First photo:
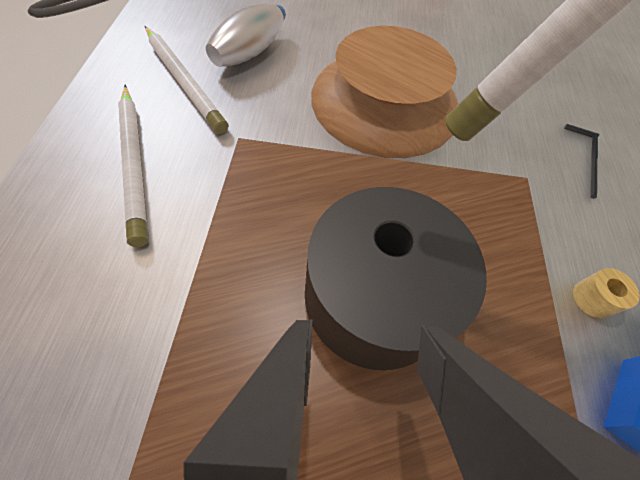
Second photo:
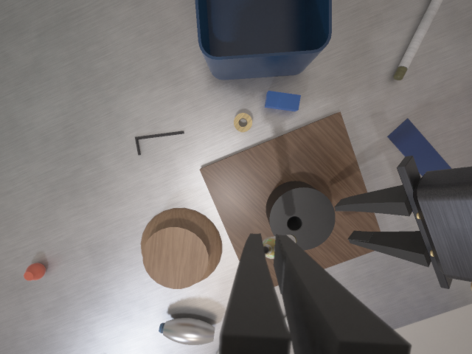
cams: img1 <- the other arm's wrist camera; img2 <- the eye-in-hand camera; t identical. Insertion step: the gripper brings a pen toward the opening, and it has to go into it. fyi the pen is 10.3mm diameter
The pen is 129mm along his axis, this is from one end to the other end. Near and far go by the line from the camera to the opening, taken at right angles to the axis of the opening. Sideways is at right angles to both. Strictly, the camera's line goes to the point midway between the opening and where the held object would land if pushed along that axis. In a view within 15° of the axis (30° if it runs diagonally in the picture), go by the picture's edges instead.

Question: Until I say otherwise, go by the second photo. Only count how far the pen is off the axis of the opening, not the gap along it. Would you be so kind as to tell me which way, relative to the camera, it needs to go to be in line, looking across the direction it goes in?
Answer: Away from the camera
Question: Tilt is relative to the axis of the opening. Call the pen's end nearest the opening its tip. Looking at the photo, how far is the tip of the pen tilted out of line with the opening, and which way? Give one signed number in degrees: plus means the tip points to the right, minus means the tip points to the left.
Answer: 4°
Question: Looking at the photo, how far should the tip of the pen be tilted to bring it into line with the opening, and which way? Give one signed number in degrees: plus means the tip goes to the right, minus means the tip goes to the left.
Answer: -4°
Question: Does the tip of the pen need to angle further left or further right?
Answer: Further left
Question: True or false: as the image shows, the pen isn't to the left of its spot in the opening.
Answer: False
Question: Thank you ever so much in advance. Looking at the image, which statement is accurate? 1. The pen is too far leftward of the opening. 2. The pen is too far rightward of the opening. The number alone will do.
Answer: 1
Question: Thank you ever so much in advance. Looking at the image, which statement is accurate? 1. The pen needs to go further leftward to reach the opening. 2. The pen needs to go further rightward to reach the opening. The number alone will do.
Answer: 2
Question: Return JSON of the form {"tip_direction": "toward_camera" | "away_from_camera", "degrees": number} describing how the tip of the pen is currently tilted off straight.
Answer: {"tip_direction": "away_from_camera", "degrees": 26}
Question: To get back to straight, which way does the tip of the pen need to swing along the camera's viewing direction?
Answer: Toward the camera
